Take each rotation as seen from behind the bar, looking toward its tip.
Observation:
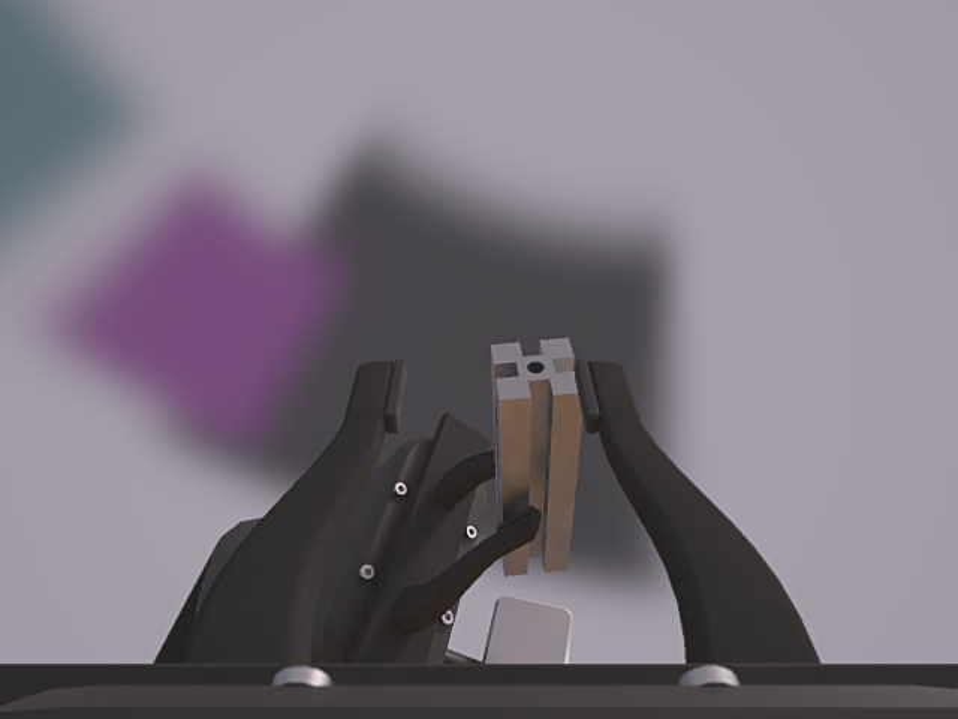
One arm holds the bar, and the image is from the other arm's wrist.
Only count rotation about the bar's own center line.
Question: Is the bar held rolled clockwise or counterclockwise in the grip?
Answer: clockwise
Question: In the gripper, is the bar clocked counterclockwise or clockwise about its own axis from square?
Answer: clockwise
